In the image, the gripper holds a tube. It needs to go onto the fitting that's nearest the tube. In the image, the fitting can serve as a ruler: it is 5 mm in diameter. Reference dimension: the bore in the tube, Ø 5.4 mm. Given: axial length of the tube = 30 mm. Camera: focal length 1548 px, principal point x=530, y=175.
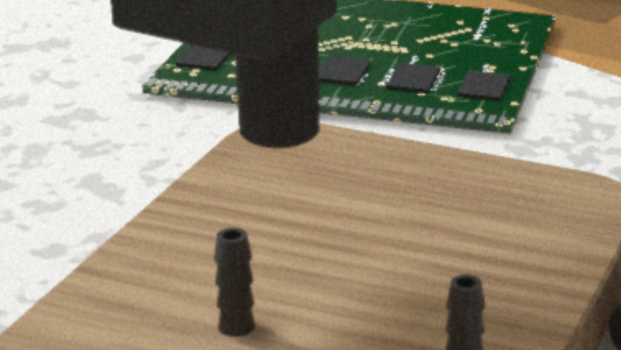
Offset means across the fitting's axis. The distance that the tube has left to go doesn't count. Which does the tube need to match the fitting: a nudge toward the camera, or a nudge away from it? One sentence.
It needs a nudge away from the camera.

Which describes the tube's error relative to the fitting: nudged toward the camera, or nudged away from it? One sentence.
It's nudged toward the camera.

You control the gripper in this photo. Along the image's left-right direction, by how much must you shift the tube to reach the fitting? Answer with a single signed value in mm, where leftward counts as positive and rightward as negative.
+6.5 mm

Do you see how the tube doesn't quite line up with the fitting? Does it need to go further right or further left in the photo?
It needs to go further left.

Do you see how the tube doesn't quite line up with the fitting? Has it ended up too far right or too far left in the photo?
It's ended up too far right.
